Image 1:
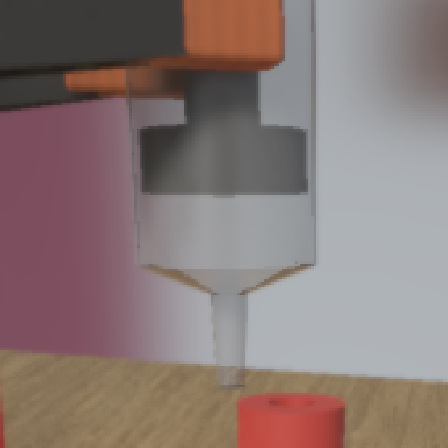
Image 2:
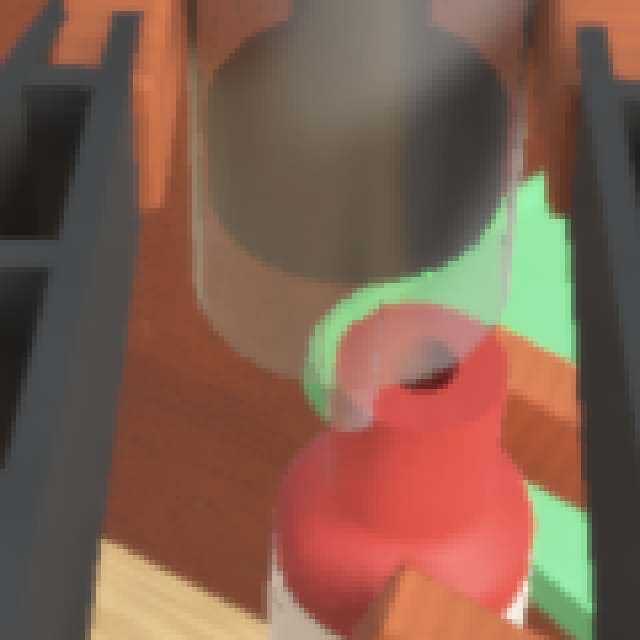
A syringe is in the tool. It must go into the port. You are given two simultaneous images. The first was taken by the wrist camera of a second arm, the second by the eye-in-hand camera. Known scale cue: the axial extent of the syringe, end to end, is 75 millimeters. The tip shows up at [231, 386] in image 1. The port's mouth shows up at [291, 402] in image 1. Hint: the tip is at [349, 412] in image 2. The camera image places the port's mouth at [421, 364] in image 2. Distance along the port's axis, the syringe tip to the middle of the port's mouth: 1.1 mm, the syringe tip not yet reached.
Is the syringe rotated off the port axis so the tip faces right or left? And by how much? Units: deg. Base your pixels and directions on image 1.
right, 1°
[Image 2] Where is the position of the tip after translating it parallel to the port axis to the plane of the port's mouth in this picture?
[348, 424]
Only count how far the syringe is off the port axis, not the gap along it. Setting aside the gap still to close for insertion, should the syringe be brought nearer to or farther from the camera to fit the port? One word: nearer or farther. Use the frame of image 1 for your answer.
nearer
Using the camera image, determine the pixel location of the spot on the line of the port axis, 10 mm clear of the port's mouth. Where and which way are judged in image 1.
[292, 307]
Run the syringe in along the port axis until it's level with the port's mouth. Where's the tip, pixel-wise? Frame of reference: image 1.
[231, 396]
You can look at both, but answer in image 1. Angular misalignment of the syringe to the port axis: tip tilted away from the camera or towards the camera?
towards
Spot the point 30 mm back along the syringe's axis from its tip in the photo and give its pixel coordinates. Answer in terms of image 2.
[359, 48]
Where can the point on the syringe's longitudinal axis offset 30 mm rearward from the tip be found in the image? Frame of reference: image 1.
[222, 90]
